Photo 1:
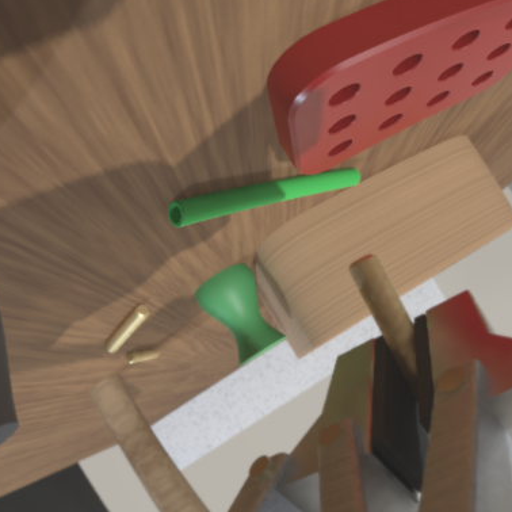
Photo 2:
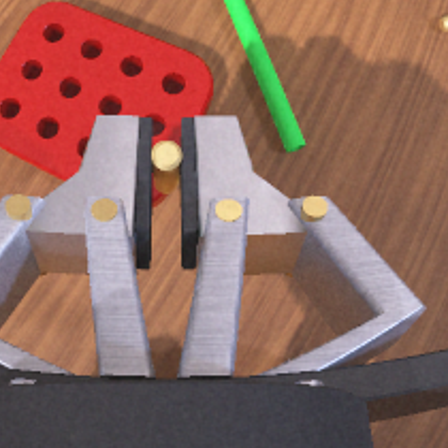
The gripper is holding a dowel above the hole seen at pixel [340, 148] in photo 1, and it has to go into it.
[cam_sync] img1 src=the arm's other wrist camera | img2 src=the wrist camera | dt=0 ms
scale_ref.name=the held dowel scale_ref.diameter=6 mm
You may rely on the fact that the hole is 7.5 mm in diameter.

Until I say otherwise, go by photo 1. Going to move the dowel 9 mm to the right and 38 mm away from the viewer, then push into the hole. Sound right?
No. Tilt the dowel's rear end 4 degrees to the right, pivoting on its tip. Then make that move, and guide it straight in.
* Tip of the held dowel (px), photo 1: [360, 259]
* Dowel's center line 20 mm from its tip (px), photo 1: [411, 355]
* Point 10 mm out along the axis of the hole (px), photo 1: [360, 179]
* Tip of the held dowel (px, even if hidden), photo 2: [166, 182]
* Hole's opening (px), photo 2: [173, 83]
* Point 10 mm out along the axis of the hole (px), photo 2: [172, 71]
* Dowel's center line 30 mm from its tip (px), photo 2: [166, 157]
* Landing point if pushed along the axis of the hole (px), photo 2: [172, 201]
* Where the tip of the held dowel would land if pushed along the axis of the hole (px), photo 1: [274, 122]

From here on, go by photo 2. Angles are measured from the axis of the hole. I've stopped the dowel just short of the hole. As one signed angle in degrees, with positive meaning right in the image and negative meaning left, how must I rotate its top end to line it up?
-3°

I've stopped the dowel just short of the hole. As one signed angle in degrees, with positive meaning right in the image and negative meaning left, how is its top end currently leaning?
3°
